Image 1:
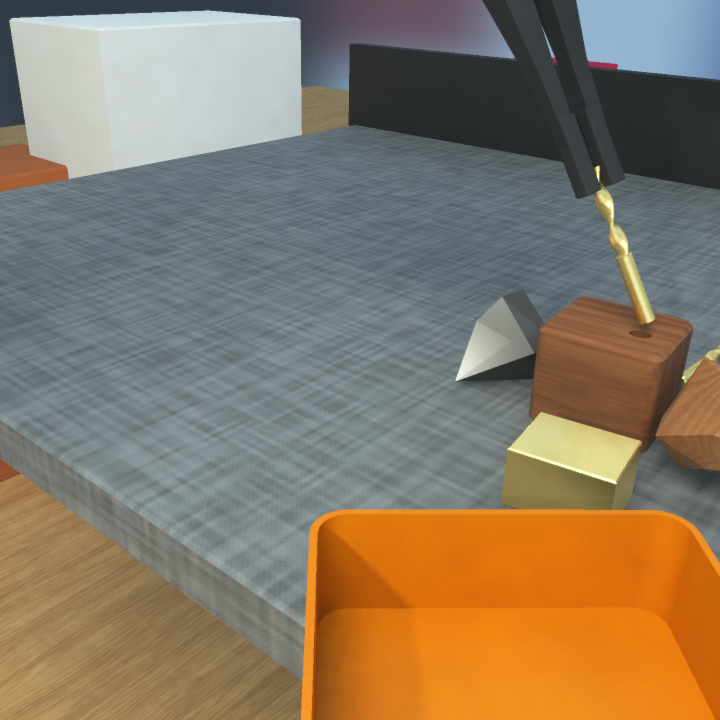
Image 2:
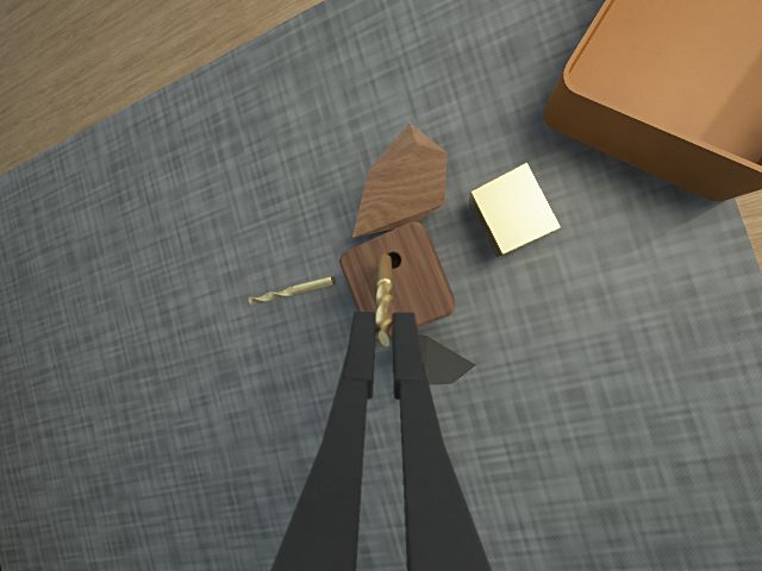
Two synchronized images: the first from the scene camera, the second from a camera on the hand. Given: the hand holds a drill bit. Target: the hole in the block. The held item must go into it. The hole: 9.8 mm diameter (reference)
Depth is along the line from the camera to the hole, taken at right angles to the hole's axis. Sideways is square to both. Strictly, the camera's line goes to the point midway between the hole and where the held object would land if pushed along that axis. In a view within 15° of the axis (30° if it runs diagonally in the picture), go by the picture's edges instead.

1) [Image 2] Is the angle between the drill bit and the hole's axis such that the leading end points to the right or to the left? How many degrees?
left, 11.1 deg

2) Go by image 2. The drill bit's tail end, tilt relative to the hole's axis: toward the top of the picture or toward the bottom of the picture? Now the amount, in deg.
down, 26.4 deg

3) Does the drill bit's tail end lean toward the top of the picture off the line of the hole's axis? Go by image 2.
no
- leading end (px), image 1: [648, 322]
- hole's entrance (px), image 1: [640, 333]
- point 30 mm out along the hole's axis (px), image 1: [651, 272]
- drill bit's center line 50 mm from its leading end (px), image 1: [611, 221]
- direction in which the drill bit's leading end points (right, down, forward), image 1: [0.39, 0.91, 0.15]
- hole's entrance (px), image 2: [392, 260]
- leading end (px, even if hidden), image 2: [384, 259]
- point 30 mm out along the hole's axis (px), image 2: [380, 256]
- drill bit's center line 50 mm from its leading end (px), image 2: [384, 303]
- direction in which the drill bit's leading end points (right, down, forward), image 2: [0.01, -0.46, 0.89]
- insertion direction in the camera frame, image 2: [0.23, -0.01, 0.97]
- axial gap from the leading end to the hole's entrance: 5 mm
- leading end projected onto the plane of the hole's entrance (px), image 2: [386, 260]
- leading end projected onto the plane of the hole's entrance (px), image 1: [646, 331]
